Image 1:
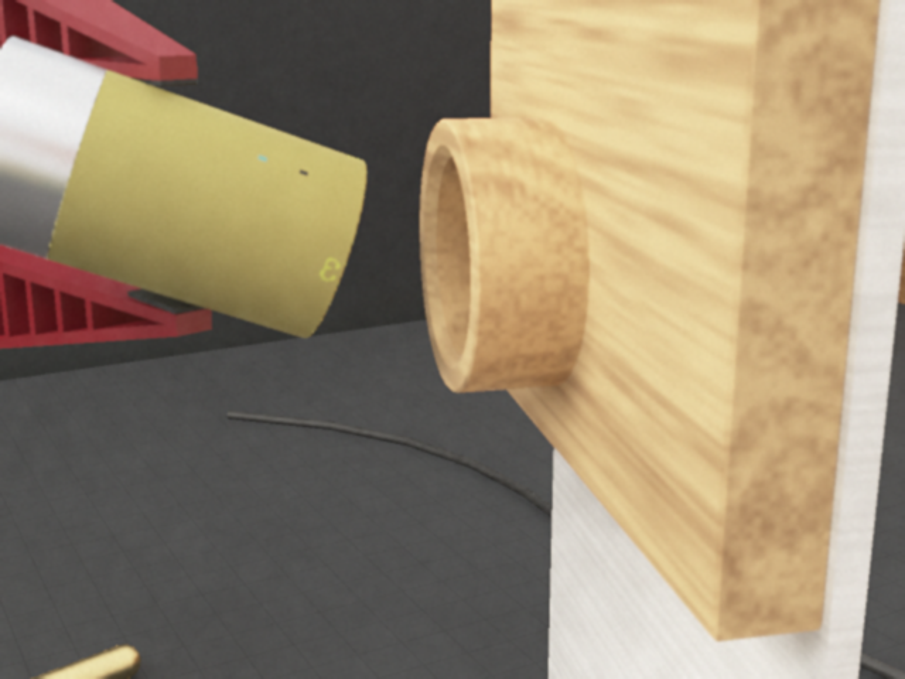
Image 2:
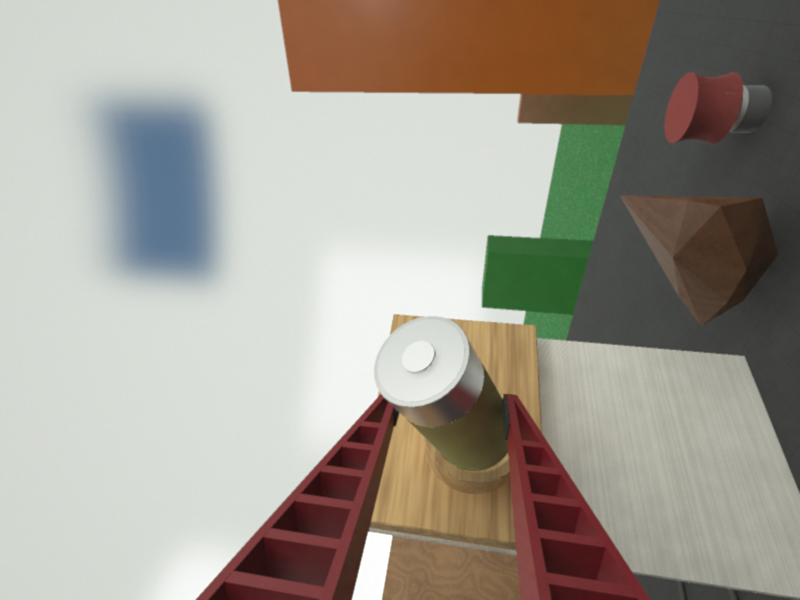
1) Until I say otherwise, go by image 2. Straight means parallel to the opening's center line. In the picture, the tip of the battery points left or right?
right
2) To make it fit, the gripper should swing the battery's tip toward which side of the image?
Left
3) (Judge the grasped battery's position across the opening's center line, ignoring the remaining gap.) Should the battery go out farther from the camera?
Yes
